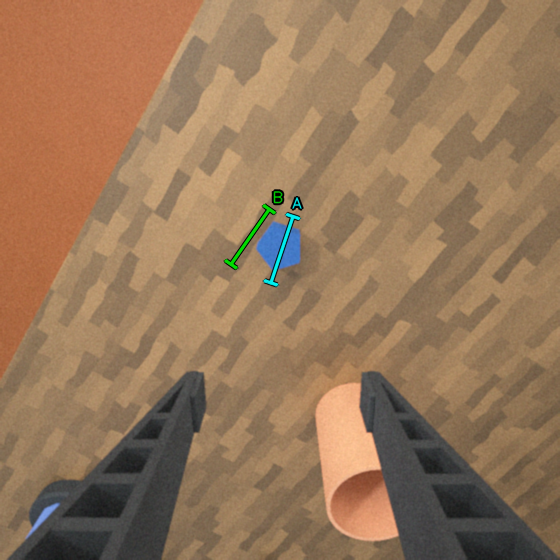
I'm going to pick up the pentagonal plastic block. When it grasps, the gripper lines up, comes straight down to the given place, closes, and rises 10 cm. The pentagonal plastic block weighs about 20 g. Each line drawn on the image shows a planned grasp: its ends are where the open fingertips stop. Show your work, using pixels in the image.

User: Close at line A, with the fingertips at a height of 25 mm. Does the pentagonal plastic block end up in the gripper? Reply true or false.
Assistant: Open fingertips: [270, 282] and [293, 216]
Way in: clear.
Between the pads: nothing. They close 3 mm short of it.
Answer: false
